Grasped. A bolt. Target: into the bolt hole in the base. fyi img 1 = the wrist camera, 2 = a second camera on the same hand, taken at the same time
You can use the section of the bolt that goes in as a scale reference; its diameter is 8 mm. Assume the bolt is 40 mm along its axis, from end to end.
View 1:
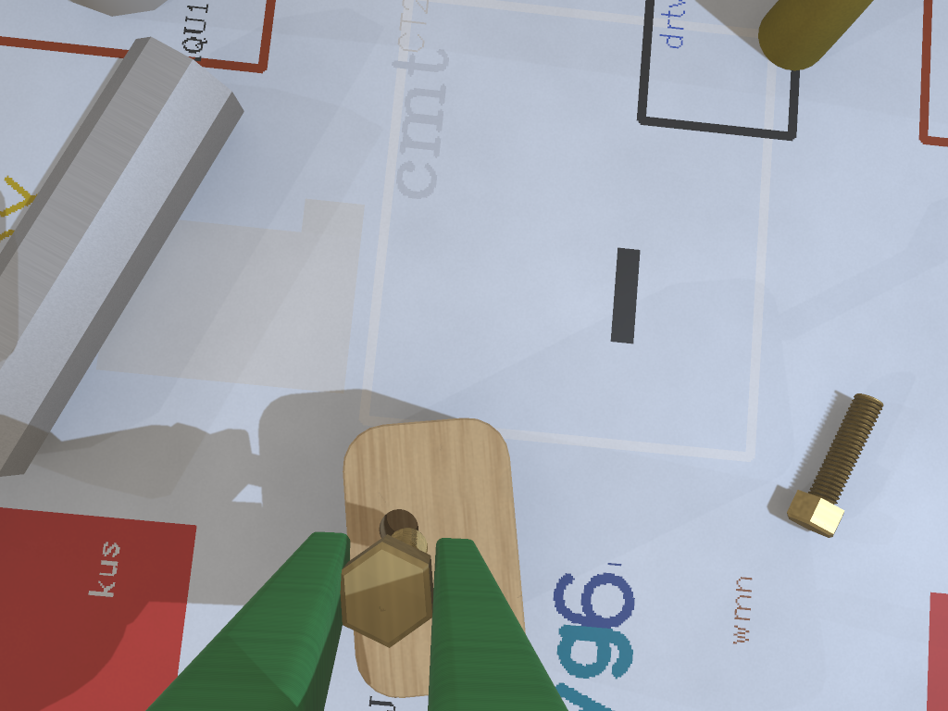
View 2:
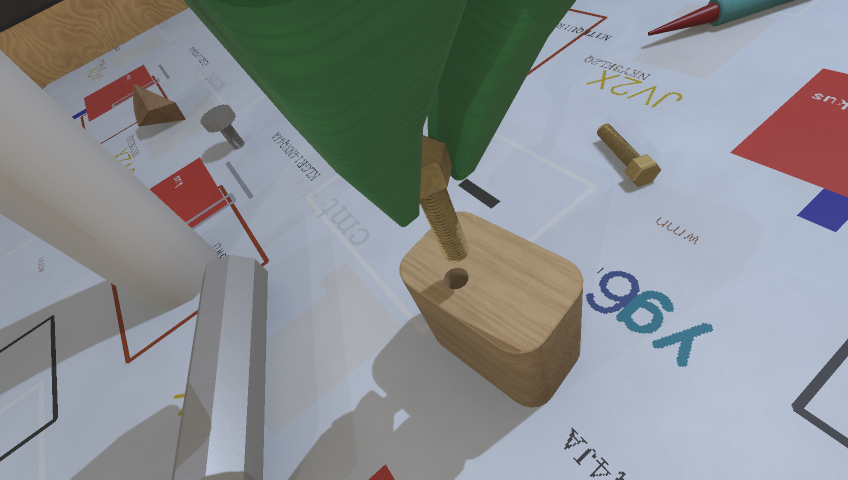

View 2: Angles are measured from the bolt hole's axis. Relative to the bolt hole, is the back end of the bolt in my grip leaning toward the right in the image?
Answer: No
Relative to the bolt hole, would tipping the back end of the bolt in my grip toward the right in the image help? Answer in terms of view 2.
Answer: Yes
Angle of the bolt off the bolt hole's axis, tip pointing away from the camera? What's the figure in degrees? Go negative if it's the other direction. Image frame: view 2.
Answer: 1
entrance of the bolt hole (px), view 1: (398, 529)
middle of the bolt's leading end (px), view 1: (407, 547)
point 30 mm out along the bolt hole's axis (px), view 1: (389, 553)
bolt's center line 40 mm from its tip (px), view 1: (385, 595)
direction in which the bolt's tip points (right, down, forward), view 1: [0.00, 0.09, 1.00]
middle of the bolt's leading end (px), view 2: (456, 252)
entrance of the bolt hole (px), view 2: (456, 278)
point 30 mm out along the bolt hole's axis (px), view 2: (433, 219)
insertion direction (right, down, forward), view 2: [0.27, 0.60, 0.75]
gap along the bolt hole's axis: 13 mm
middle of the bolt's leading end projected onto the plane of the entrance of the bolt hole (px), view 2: (465, 276)
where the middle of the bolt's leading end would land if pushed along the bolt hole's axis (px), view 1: (410, 537)
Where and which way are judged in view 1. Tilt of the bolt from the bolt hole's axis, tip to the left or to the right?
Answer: right
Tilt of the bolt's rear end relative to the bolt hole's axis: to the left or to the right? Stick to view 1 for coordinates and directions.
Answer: left
